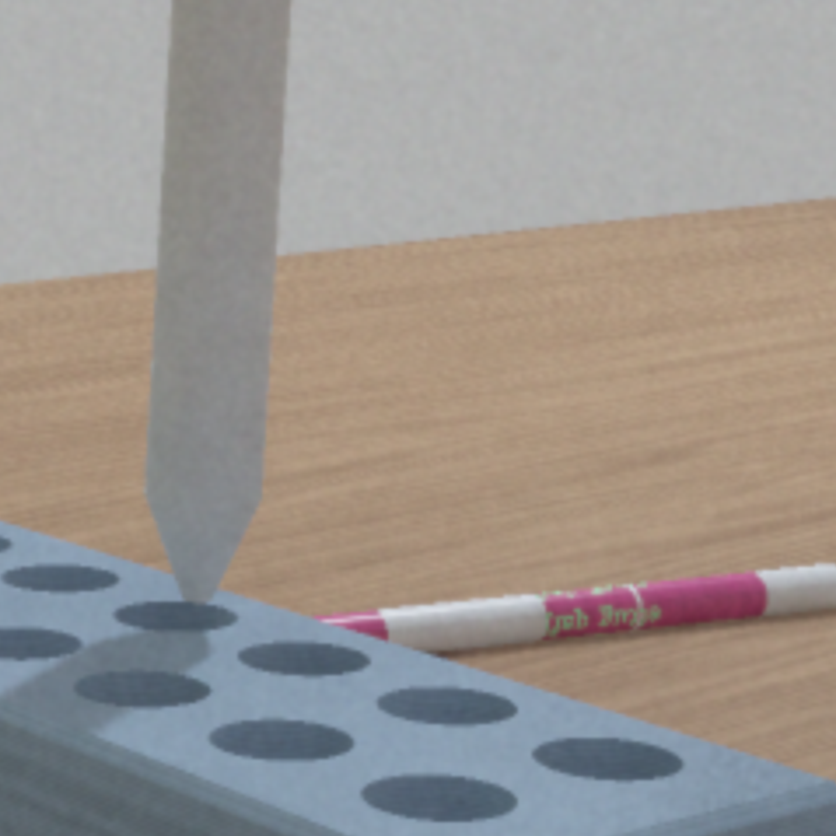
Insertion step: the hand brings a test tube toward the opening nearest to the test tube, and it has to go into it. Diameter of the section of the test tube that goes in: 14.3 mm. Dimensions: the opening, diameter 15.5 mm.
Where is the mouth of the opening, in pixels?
[175, 616]
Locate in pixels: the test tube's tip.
[196, 599]
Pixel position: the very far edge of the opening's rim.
[176, 601]
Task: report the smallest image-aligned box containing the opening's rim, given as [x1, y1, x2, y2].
[112, 601, 238, 632]
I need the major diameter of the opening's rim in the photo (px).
126 px
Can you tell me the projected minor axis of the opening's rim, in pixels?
31 px
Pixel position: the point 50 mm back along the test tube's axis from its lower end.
[220, 192]
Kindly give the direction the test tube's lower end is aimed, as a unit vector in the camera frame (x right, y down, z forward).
[-0.05, 0.99, 0.10]
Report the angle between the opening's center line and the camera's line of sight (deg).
76°
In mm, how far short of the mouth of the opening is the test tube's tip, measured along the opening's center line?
2.9 mm
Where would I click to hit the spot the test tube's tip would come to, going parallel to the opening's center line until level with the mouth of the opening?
[196, 622]
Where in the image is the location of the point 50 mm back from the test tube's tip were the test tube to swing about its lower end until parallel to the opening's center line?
[203, 191]
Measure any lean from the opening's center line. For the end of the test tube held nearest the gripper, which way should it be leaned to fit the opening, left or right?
left
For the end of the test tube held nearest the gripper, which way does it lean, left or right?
right
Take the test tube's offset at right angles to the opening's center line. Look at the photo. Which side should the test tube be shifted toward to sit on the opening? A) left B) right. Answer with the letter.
A
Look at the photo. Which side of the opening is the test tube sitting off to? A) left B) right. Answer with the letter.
B
